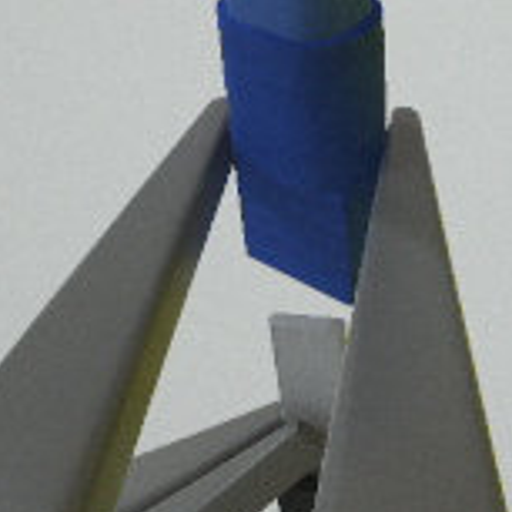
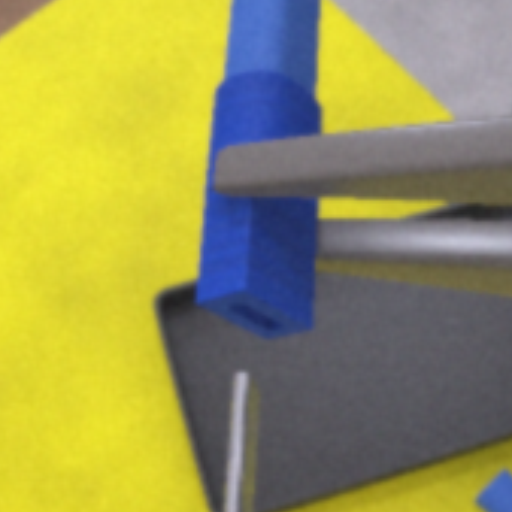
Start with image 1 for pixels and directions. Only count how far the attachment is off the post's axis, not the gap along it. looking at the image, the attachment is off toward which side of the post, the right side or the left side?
the right side

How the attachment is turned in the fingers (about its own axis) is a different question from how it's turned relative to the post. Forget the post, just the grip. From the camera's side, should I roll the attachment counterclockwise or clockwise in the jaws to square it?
counterclockwise

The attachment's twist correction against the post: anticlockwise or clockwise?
The twist correction is anticlockwise.

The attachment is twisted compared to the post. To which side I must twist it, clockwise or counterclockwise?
Counterclockwise

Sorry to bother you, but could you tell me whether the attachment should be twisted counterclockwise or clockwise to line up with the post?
Counterclockwise
